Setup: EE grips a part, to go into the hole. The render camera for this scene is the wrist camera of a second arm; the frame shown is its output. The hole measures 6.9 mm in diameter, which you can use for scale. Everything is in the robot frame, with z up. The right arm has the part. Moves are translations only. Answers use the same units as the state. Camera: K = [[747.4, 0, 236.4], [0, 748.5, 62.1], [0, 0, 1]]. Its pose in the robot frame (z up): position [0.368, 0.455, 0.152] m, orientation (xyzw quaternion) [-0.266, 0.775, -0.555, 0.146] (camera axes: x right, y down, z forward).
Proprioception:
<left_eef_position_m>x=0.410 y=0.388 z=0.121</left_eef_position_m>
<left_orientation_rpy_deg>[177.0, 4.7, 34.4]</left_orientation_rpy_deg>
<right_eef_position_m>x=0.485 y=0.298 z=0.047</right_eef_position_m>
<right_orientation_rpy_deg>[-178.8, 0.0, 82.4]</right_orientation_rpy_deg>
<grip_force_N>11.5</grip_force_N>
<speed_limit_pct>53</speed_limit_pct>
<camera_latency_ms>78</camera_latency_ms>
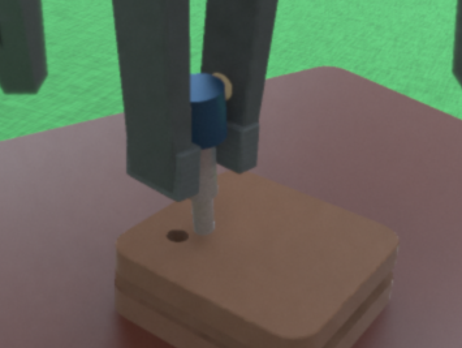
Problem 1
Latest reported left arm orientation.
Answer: [177.0, 4.7, 34.4]

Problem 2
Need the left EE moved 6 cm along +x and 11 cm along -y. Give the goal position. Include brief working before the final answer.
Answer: Now at x=0.410 y=0.388 z=0.121
Move by x=0.060 y=-0.110 z=0.000
x: 0.410 + 0.060 = 0.470
y: 0.388 - 0.110 = 0.278
z: 0.121 + 0.000 = 0.121
Answer: x=0.470 y=0.278 z=0.121
